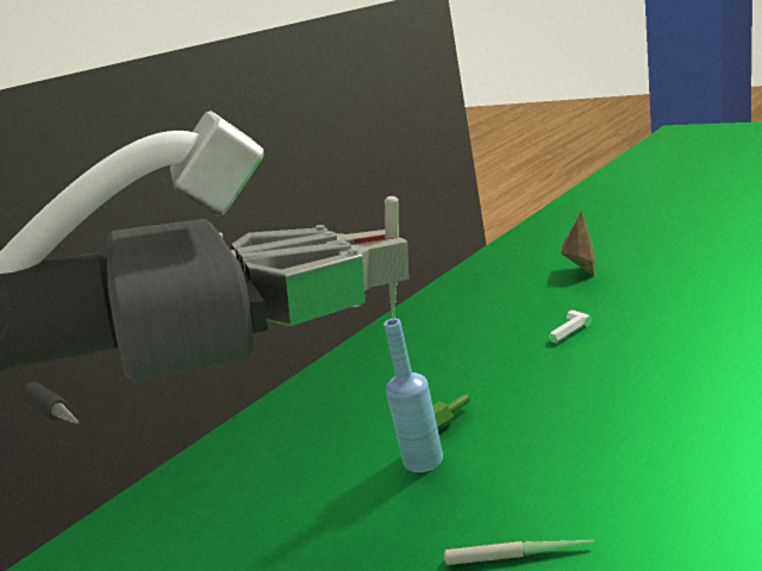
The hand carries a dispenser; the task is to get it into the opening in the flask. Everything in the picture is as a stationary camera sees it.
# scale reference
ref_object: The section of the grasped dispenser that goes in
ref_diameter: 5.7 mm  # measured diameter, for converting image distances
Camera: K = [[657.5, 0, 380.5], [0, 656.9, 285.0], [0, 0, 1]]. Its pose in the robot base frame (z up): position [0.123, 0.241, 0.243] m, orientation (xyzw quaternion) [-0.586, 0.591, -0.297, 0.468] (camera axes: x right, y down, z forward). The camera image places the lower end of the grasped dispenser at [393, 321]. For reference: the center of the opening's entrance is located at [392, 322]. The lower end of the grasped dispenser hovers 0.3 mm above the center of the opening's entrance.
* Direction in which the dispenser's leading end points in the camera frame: [0.02, 0.90, 0.44]
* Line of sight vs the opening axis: 64°
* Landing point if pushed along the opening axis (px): [393, 322]
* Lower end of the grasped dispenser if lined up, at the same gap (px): [392, 322]

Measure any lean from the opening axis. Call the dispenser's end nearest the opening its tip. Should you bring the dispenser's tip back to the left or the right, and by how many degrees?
The right, 10°

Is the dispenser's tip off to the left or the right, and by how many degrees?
The left, 10°

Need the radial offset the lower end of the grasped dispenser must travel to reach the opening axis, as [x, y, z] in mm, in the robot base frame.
[-0.3, 0.5, 0.0]

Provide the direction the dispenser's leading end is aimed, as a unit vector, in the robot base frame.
[0.03, 0.19, -0.98]

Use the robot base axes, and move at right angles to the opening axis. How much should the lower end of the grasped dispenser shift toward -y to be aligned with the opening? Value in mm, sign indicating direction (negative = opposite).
-0.5

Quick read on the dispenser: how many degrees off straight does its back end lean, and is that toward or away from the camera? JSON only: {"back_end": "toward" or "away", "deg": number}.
{"back_end": "toward", "deg": 4}

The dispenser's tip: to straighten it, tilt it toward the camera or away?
Toward, by 4°.
